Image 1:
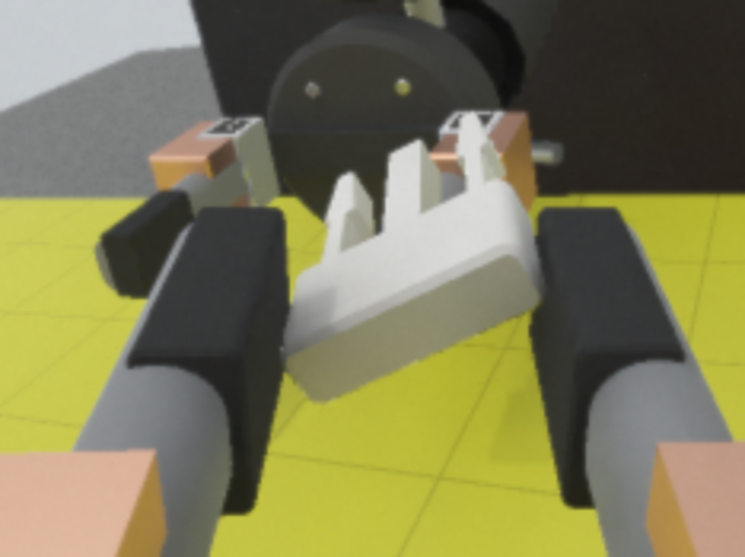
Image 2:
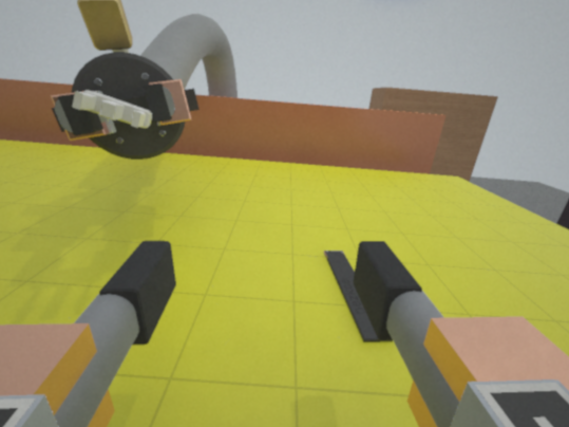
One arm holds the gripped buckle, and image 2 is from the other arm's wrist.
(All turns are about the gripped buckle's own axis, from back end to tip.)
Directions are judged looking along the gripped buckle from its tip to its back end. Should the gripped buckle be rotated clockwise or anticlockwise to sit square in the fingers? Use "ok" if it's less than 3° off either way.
Anticlockwise

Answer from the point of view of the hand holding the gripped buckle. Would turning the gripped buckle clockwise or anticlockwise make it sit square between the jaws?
Clockwise

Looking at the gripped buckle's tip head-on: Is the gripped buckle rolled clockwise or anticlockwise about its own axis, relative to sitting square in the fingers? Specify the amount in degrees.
Clockwise, 29.4°
